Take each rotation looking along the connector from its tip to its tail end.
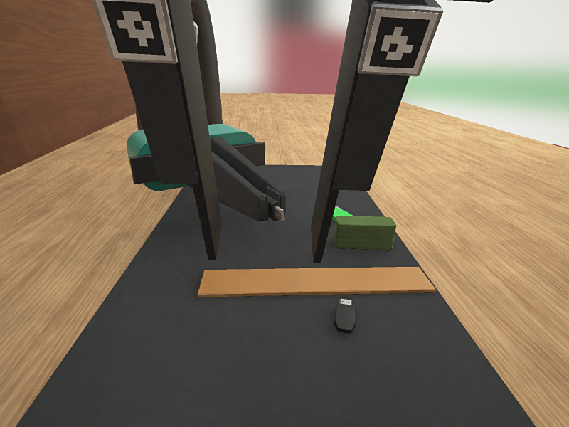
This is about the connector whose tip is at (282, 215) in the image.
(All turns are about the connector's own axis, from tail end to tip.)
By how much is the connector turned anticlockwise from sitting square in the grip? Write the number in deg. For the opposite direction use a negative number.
+12
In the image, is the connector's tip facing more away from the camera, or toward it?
toward
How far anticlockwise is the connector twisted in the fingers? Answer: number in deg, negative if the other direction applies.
+12
